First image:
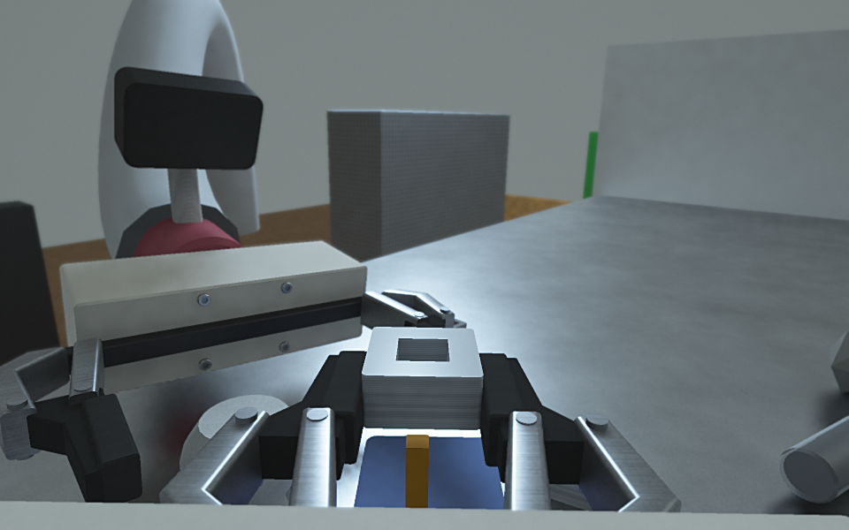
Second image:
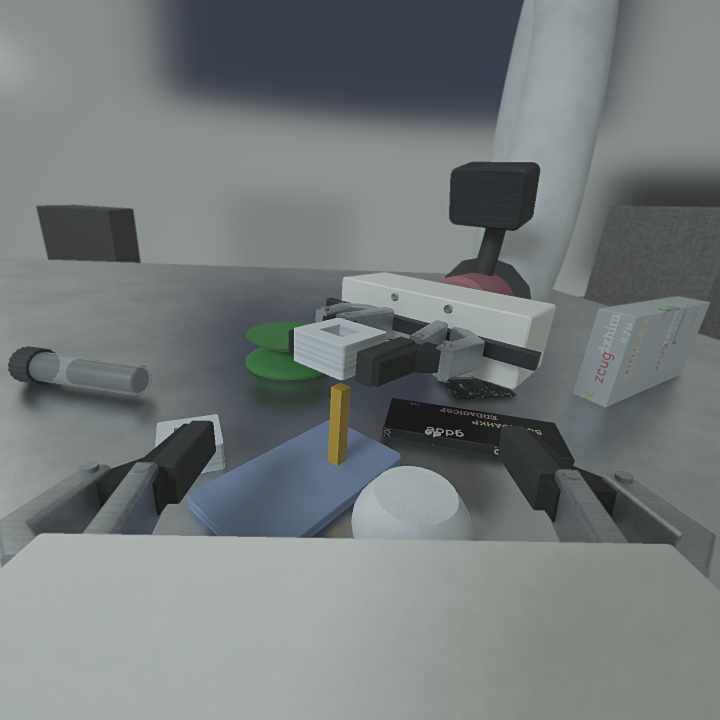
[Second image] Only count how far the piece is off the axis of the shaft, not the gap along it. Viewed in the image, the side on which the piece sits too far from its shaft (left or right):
Left
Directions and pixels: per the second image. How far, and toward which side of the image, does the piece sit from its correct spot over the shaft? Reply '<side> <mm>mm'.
left 1.5mm
